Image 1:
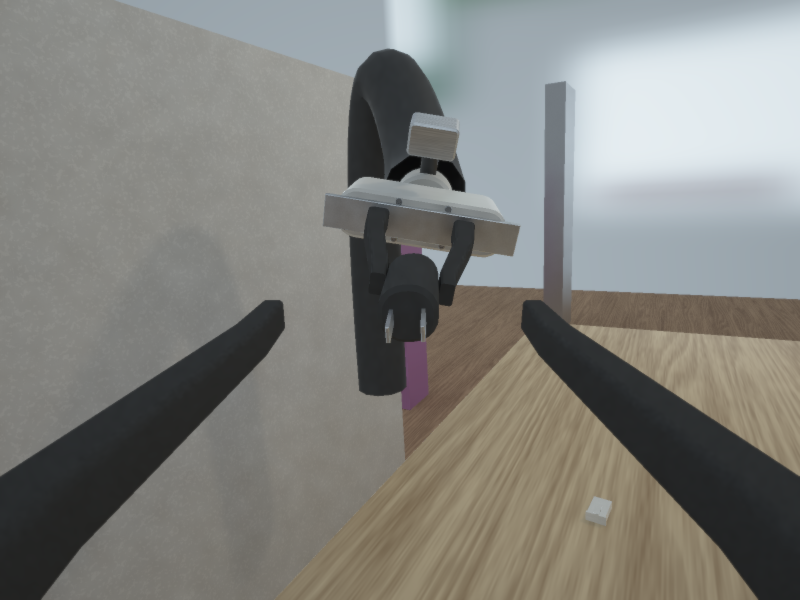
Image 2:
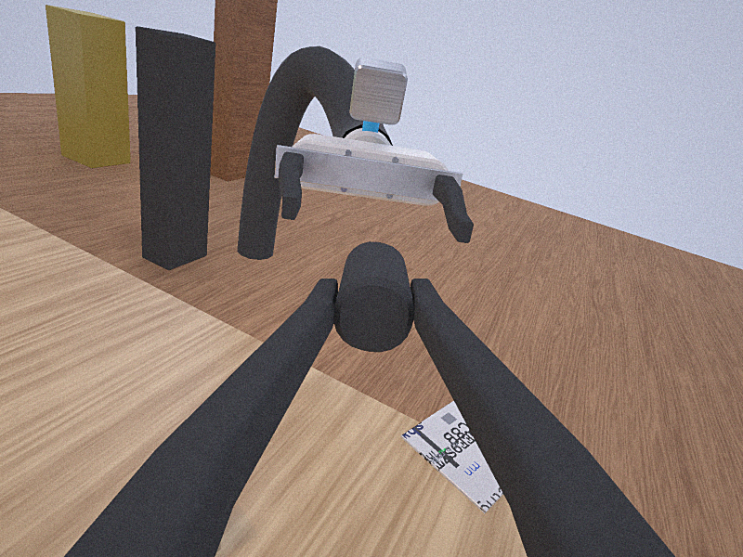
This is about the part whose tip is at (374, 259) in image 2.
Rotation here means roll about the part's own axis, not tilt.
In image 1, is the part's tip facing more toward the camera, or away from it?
Toward
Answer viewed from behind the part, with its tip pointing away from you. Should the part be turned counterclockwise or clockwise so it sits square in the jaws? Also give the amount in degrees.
12.2° counterclockwise
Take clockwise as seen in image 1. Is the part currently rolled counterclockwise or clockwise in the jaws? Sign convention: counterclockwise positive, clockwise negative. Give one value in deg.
12.2
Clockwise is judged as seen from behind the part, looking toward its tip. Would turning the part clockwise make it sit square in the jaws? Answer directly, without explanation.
No
